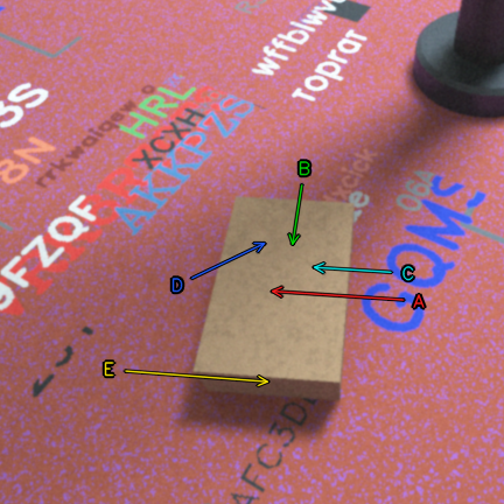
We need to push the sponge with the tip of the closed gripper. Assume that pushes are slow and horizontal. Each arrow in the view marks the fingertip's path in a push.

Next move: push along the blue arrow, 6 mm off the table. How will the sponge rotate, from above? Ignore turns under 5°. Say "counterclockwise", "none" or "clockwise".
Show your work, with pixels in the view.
The push goes from (191, 278) to (264, 243).
In the view, it goes mostly right.
The center of mass is at (284, 292). Projected to the push's height, it's at (286, 299).
The push's line passes above the center of mass.
Pushing right, above the center of mass, turns it clockwise.
Answer: clockwise
